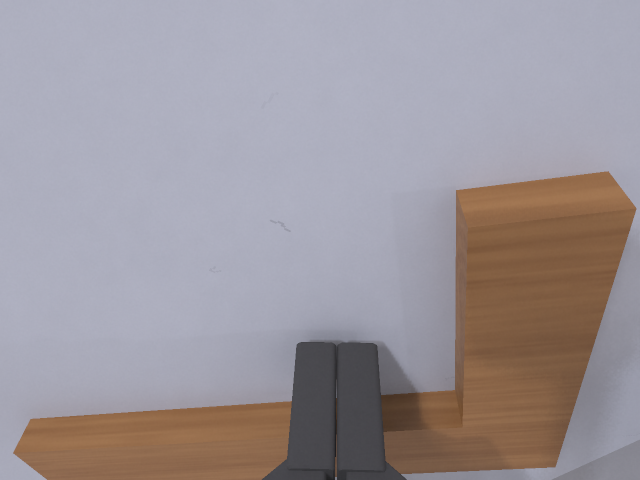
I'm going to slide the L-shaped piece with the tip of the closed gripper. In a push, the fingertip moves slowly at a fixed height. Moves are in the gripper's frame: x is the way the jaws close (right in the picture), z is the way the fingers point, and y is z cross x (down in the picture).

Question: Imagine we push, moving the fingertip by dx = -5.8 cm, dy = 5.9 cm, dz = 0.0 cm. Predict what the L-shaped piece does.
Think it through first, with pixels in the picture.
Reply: The push goes from (336, 372) to (169, 465).
In the picture, it goes mostly left.
The center of mass is at (338, 413). Projected to the push's height, it's at (338, 408).
The push's line passes above the center of mass.
Pushing left, above the center of mass, turns it counterclockwise.
Answer: It slides, and turns counterclockwise by about 15° (seen from above).

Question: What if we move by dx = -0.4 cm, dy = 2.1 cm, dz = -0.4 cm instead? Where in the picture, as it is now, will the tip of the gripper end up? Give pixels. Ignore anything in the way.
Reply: (322, 424)
